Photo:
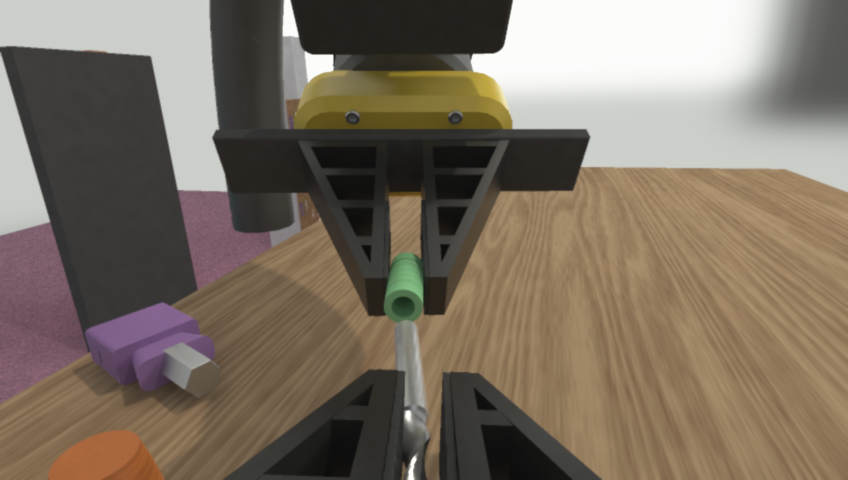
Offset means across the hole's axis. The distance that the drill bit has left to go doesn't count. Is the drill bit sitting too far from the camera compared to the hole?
Yes
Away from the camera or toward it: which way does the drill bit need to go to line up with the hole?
toward
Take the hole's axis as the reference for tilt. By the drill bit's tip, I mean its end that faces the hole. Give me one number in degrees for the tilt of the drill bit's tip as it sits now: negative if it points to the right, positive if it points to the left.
+4.6°
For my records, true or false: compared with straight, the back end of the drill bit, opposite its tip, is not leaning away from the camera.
True
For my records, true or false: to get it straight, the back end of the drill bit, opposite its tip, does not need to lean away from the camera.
False
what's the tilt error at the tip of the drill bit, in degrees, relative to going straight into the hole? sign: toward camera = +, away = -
-2.9°
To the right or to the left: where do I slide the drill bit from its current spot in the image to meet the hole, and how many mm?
To the left, 1.1 mm
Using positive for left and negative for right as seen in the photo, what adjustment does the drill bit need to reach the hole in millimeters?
+1.1 mm
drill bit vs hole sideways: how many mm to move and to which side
1.1 mm, left
